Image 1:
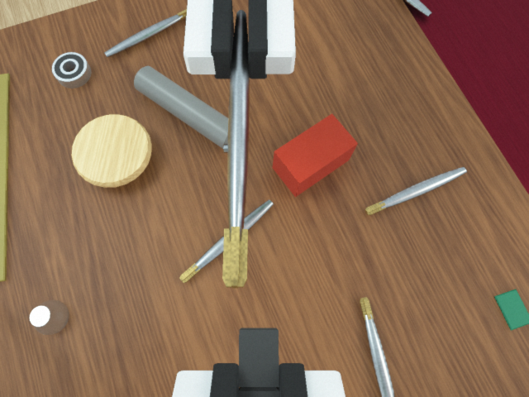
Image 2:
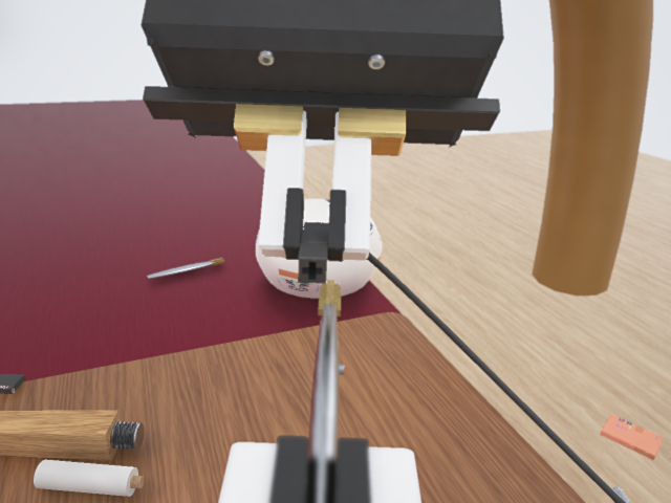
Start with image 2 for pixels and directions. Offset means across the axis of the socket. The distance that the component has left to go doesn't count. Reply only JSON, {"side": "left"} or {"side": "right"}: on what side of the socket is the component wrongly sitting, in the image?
{"side": "right"}

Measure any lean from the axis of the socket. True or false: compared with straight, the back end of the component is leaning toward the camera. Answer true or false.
false
